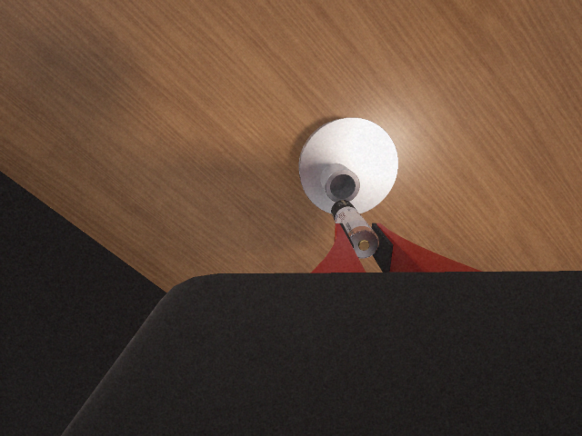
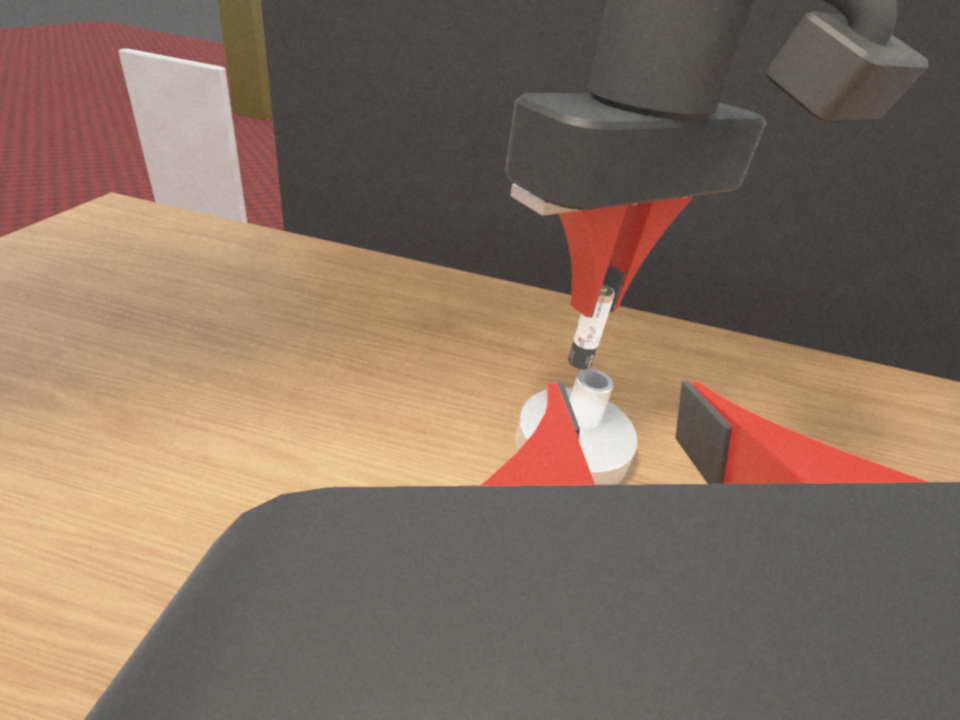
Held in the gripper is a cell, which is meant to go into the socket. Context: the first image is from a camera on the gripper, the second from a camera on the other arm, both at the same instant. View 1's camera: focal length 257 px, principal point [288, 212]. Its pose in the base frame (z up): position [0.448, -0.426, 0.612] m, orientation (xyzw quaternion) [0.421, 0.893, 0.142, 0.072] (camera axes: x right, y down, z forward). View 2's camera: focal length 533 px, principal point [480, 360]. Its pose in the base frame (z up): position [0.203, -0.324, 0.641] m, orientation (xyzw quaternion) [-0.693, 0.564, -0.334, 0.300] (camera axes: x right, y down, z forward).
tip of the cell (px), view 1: [342, 210]
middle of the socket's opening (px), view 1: [342, 186]
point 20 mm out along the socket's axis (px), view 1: [349, 194]
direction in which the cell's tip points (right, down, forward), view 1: [0.01, -0.31, 0.95]
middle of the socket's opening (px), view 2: [595, 380]
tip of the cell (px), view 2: [579, 362]
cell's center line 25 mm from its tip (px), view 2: [590, 327]
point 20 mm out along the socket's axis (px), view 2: [604, 352]
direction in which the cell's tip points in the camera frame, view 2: [-0.13, 0.79, 0.60]
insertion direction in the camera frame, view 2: [-0.13, 0.79, 0.60]
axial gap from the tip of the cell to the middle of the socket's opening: 2.4 mm
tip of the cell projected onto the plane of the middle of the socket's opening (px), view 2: [578, 365]
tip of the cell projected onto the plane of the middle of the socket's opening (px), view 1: [341, 209]
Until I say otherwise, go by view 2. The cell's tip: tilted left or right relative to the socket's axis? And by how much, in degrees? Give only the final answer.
0 degrees
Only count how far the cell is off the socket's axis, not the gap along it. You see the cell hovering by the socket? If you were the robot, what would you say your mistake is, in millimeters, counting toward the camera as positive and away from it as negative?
-9.1 mm
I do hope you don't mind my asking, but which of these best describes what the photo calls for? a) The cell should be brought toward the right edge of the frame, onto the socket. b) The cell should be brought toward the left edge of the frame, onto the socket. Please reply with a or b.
a
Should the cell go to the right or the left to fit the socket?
It should go to the right.
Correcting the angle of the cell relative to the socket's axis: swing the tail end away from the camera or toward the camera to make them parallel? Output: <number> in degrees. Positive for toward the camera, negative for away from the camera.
0
